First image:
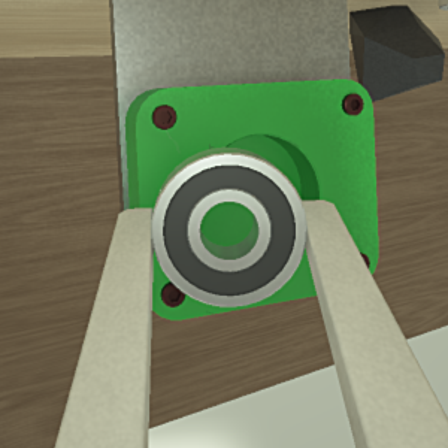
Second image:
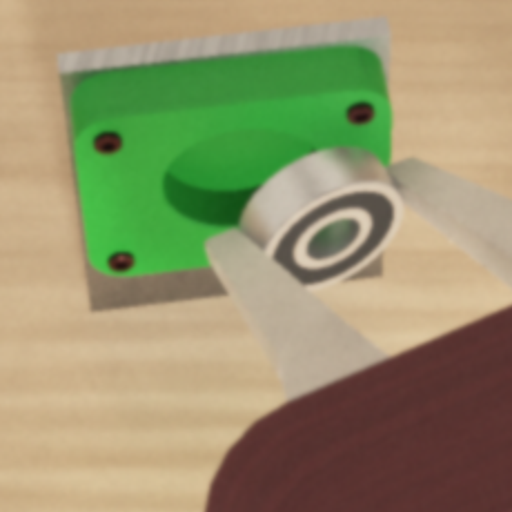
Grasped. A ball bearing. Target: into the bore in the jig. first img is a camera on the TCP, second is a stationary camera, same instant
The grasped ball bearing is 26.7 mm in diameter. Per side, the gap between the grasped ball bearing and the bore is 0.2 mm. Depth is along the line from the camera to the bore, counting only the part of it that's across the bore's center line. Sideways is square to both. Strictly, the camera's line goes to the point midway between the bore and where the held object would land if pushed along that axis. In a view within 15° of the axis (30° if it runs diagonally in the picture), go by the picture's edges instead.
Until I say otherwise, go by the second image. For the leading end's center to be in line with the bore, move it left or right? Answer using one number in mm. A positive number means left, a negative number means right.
10.6
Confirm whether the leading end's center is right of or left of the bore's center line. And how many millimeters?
10.6 mm right
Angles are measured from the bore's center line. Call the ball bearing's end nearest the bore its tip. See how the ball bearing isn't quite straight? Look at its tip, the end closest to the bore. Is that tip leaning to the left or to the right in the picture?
Left
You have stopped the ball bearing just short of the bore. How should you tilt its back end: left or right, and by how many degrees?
Left, 18°
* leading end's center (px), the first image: (225, 219)
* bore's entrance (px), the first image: (261, 202)
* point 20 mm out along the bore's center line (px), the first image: (313, 224)
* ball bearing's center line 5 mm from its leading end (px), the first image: (227, 226)
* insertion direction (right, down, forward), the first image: [-0.30, -0.02, 0.95]
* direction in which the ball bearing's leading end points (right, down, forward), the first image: [0.01, -0.04, 1.00]
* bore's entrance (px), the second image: (243, 180)
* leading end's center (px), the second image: (311, 203)
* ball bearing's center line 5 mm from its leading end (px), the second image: (324, 225)
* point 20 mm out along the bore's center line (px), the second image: (258, 279)
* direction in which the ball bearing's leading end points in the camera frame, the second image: [-0.44, -0.67, 0.59]
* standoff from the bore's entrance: 6.8 mm
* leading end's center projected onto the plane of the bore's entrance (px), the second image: (305, 170)
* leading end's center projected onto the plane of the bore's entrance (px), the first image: (212, 211)
